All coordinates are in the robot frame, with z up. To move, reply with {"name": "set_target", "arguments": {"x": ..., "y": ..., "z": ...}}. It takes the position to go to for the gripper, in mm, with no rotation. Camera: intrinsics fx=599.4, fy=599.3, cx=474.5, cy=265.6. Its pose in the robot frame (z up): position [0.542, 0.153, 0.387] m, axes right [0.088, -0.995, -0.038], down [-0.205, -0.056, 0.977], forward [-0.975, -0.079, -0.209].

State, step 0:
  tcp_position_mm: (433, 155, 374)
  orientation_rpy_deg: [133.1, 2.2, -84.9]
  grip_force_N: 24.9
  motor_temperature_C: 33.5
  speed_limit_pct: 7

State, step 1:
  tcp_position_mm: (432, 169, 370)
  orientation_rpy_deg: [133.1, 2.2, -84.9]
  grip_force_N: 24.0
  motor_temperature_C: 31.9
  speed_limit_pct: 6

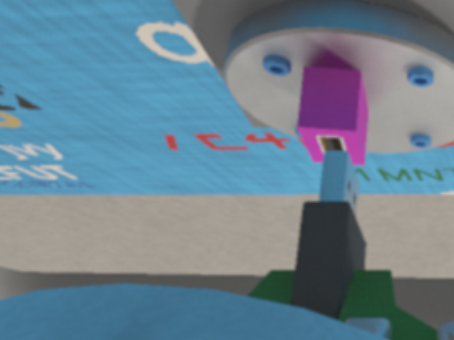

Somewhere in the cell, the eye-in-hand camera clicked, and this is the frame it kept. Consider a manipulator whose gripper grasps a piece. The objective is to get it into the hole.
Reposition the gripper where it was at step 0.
{"name": "set_target", "arguments": {"x": 433, "y": 155, "z": 374}}

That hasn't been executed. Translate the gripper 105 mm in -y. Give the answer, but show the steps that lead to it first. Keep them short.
Now at (432, 169, 370)
Move by (0, -105, 0)
x: 432 + 0 = 432
y: 169 - 105 = 64
z: 370 + 0 = 370
=> {"name": "set_target", "arguments": {"x": 432, "y": 64, "z": 370}}

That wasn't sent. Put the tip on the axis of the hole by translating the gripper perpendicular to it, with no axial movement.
{"name": "set_target", "arguments": {"x": 411, "y": 175, "z": 370}}
